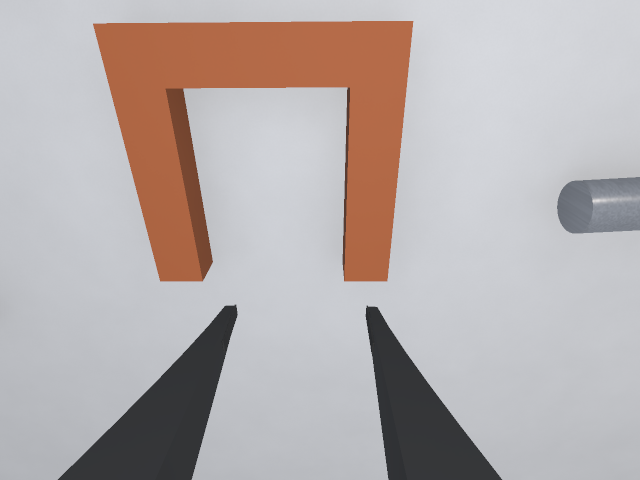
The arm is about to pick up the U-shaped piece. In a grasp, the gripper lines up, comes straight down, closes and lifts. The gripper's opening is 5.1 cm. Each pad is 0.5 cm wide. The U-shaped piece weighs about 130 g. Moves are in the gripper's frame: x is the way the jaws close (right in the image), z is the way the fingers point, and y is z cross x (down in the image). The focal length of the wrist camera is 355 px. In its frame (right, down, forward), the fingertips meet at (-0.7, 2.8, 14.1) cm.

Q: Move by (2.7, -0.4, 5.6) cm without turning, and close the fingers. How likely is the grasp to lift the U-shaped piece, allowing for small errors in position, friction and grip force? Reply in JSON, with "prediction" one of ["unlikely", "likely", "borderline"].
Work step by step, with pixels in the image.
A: Open fingertips: (309, 236) and (405, 236)
Their height above the table: 0.8 cm
Way in: clear.
The fingers overlap it by 1.1 cm from their tips.
Width at the pads: 2.2 cm
Once gripped, the pads press on it head-on.
Weight: about 130 g
Center of mass: (265, 143), 6.9 cm horizontally from the middle of where it's gripped
The pads can hold that.
Answer: {"prediction": "likely"}
